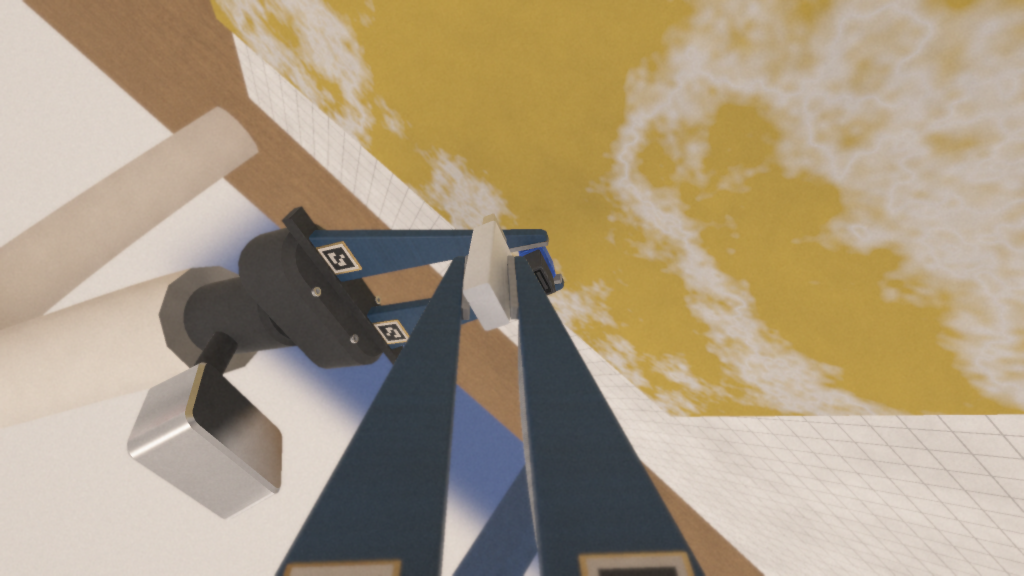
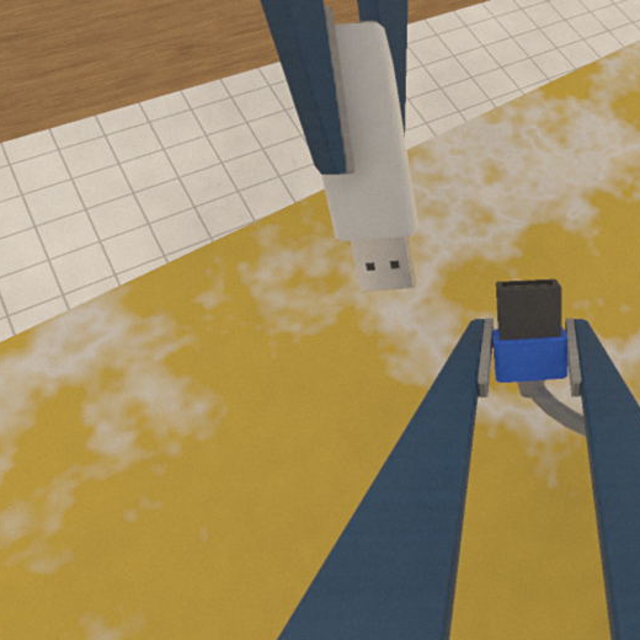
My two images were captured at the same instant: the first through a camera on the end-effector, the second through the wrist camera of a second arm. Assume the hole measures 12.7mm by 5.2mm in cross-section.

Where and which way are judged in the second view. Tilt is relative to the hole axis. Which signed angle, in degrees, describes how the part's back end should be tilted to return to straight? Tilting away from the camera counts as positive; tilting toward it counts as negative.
+2.1°
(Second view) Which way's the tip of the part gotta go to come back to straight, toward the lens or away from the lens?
Toward
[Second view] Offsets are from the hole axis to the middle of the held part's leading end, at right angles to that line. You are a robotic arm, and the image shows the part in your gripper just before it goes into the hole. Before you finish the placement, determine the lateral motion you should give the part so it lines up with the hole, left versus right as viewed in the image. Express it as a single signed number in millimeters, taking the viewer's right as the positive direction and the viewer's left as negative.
+32.5 mm
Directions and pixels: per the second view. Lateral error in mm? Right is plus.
-32.5 mm
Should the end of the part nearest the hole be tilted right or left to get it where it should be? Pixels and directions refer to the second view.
left
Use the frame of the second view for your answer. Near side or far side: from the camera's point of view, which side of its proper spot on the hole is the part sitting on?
Near side
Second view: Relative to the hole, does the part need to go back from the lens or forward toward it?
Back from the lens, 4.0 mm.
